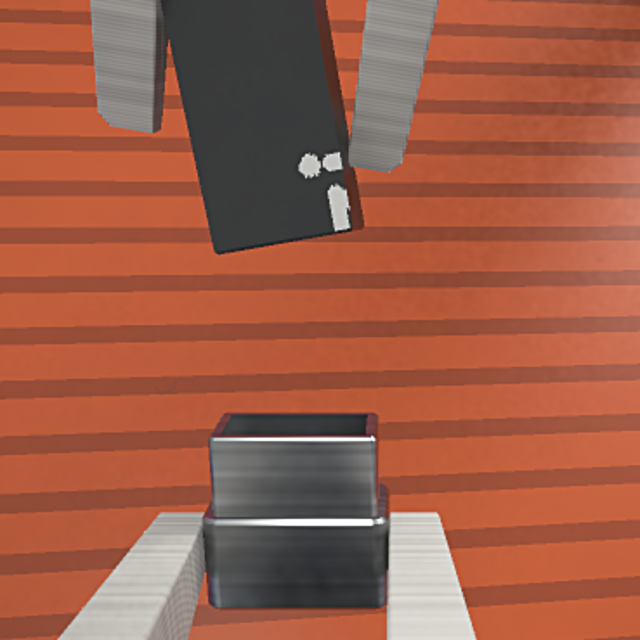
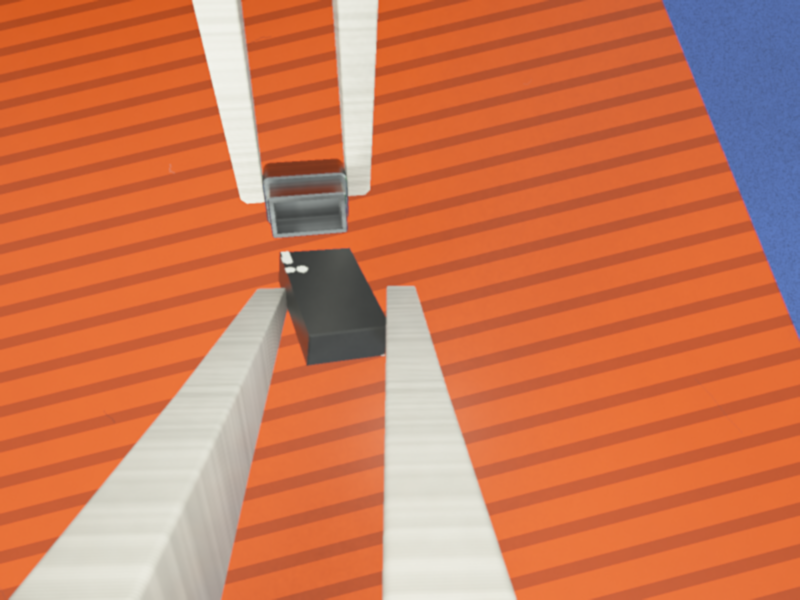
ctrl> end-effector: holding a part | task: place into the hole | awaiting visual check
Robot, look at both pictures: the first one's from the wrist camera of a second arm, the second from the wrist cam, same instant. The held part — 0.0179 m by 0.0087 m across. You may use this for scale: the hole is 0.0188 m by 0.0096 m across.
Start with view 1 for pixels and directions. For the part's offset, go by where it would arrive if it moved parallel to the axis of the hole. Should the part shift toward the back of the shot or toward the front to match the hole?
Toward the front
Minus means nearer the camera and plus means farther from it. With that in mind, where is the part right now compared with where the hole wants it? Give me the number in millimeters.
+2 mm
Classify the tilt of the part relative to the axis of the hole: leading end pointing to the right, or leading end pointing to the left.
Right
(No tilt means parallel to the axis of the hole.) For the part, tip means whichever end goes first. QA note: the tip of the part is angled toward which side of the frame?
Right
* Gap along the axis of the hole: 24 mm
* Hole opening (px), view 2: (308, 216)
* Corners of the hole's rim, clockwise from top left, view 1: (231, 414), (367, 414), (365, 434), (220, 434)
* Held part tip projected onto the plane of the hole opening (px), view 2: (309, 223)
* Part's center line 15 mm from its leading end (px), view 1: (267, 118)
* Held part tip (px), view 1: (291, 242)
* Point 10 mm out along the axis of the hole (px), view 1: (293, 350)
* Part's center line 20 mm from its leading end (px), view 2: (334, 311)
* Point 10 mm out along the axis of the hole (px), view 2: (310, 232)
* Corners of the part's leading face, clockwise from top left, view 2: (279, 251), (349, 246), (346, 275), (278, 280)
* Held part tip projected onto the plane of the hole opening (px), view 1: (298, 420)
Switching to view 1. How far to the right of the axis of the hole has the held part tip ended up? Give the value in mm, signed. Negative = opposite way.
0
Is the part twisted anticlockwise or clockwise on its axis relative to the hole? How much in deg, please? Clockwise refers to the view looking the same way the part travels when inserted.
7 degrees clockwise
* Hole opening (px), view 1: (296, 424)
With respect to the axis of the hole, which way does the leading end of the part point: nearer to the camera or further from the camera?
Nearer
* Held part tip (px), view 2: (313, 263)
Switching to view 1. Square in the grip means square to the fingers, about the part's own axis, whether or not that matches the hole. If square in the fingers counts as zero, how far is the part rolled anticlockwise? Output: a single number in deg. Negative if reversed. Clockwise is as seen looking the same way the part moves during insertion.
-9
